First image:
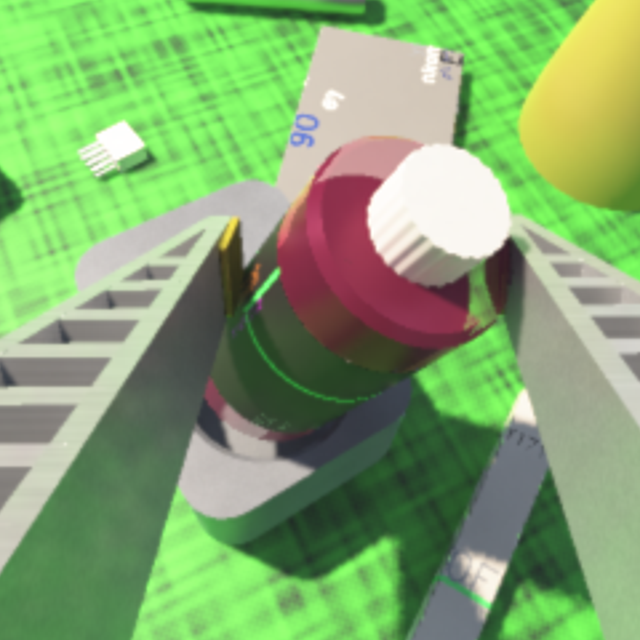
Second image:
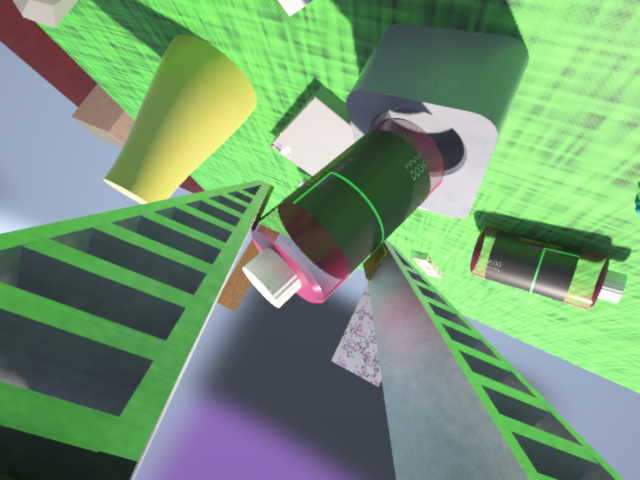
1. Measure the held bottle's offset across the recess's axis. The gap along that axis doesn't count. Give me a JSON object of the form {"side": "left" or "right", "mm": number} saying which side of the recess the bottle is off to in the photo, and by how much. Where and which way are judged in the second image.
{"side": "left", "mm": 1.1}

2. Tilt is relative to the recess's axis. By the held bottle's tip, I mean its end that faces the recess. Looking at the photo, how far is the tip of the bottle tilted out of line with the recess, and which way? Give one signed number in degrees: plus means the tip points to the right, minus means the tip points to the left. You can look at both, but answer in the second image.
17.7°

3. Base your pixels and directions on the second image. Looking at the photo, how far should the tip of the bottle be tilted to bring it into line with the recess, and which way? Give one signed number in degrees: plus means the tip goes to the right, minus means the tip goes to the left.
-17.7°

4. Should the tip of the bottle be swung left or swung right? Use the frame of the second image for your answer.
It should be swung left.

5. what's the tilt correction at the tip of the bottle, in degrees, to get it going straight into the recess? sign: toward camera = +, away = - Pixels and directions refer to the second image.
+10.1°

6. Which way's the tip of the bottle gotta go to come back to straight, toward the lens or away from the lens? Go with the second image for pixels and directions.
Toward

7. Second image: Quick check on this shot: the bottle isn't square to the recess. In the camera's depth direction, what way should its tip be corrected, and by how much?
Toward the camera, 10.1°
